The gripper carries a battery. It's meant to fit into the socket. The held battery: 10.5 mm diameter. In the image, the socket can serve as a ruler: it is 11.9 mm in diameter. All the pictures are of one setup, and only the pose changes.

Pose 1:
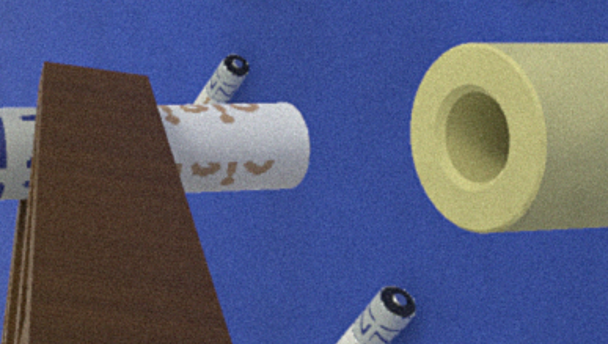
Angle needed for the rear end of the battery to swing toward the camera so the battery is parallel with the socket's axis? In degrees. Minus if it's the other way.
0

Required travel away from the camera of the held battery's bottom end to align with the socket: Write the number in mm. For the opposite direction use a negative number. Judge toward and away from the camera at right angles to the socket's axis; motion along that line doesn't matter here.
1

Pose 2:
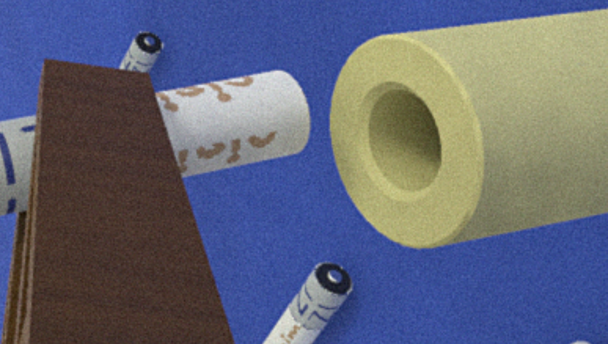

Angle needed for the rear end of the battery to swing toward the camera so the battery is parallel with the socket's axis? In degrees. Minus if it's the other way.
3

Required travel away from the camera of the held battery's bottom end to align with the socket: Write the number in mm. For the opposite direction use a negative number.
-10

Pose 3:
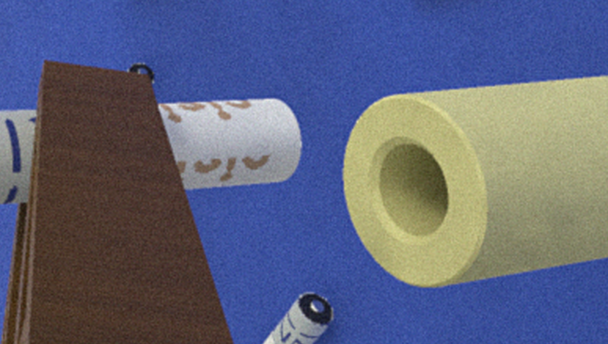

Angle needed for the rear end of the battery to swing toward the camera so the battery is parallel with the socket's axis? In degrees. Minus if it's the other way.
-2

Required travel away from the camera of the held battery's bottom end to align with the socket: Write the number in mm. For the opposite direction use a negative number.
-3

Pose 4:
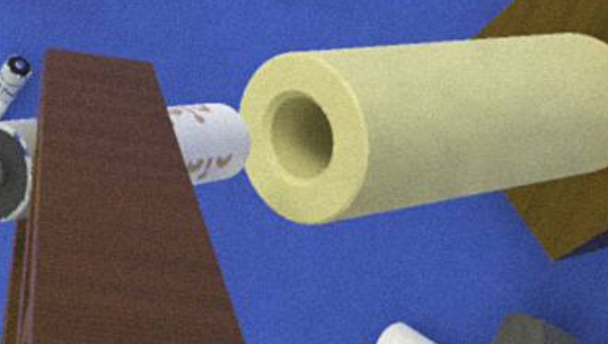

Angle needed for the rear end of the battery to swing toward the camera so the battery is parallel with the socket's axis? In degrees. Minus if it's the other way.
-18

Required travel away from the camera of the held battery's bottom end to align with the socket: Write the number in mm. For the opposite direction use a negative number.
-2

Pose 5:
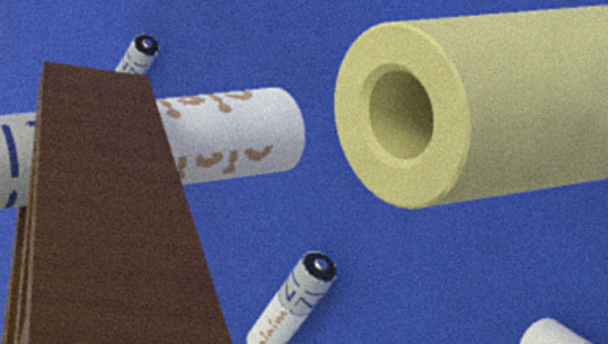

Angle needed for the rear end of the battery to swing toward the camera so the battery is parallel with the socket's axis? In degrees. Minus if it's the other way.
0

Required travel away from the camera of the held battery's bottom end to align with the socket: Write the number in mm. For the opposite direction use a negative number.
0

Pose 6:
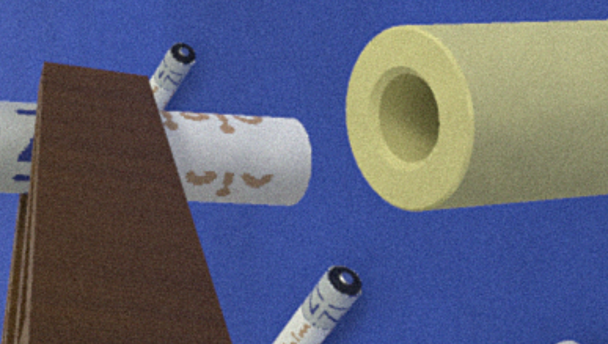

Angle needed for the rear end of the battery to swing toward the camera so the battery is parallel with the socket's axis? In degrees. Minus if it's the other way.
6

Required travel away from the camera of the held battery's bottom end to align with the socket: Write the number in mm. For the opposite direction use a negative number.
5

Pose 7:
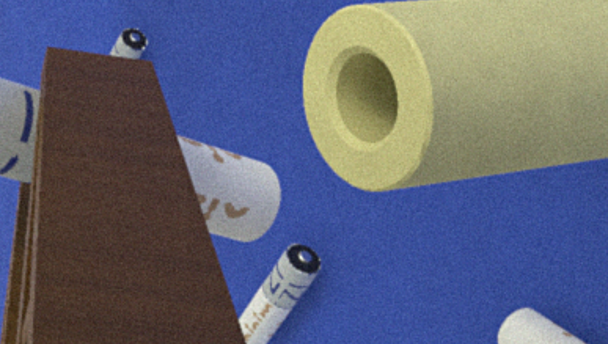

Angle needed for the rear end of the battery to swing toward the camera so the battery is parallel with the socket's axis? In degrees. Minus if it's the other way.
-12

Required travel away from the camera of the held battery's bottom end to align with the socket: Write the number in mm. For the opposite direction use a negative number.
-5

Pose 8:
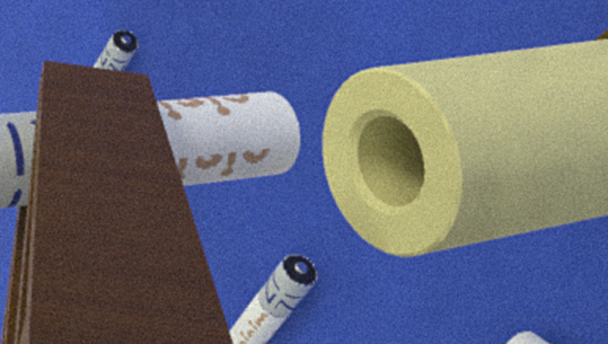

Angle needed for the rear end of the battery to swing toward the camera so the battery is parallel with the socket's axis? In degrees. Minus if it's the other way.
-2

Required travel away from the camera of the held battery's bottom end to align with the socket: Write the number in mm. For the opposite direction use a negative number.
-2
